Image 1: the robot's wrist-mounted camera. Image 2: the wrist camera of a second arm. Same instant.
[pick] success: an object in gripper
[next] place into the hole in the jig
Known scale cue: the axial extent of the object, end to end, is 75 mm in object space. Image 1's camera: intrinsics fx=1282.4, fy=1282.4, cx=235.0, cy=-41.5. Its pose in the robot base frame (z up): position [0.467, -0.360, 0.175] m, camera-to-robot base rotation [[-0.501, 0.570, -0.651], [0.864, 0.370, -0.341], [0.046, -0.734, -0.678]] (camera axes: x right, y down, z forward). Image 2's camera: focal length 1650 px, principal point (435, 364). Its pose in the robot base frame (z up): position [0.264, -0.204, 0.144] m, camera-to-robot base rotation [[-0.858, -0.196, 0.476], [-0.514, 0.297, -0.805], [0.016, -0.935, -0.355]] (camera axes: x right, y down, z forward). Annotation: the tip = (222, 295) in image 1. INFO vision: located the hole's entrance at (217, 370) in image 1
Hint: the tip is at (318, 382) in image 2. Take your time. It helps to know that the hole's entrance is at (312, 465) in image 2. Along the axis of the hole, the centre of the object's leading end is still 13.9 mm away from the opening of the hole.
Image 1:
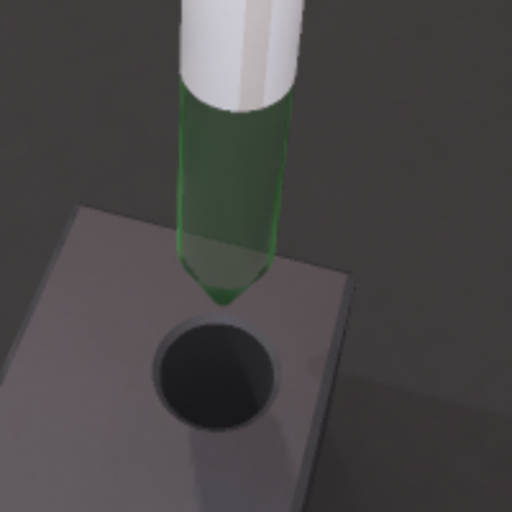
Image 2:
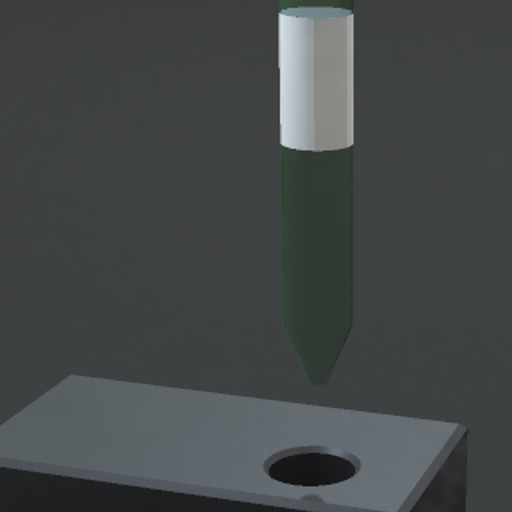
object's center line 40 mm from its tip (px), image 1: (239, 43)
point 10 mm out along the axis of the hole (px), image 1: (220, 324)
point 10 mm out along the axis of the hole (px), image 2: (311, 405)
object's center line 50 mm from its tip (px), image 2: (316, 50)
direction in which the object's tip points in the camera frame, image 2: [-0.02, 0.94, 0.35]
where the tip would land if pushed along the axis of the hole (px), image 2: (319, 465)
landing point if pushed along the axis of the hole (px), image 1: (218, 361)
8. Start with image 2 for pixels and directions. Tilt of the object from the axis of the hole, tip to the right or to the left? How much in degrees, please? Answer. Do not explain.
0°
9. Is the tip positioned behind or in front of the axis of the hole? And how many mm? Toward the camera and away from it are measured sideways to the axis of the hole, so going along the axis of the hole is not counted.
in front, 0.2 mm
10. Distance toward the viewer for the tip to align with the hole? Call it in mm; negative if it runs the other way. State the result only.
-0.2
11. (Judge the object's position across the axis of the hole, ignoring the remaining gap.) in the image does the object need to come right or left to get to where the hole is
left
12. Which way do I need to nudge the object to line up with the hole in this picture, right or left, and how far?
Left, 1.1 mm
